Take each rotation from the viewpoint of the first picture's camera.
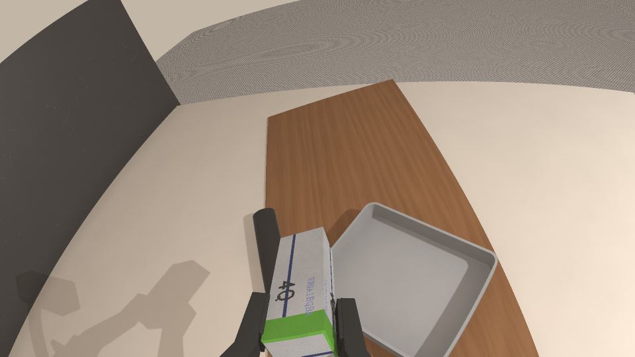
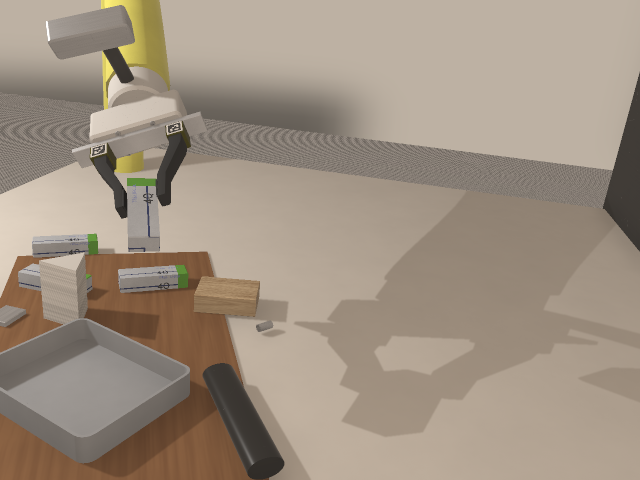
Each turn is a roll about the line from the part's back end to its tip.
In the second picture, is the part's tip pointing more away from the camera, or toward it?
toward

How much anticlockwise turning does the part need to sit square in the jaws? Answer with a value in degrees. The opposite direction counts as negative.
-22
